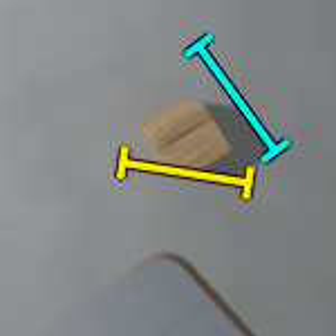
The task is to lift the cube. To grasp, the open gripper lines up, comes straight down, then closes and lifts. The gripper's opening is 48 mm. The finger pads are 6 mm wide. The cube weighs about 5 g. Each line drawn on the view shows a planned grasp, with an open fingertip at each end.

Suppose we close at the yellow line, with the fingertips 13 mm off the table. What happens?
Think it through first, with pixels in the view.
Open fingertips: (122, 162) and (248, 183)
Way in: clear.
The fingers overlap it by 8 mm from their tips.
They meet a corner or a slope.
That's too steep for friction to hold.
Answer: It slips out as the fingers close.
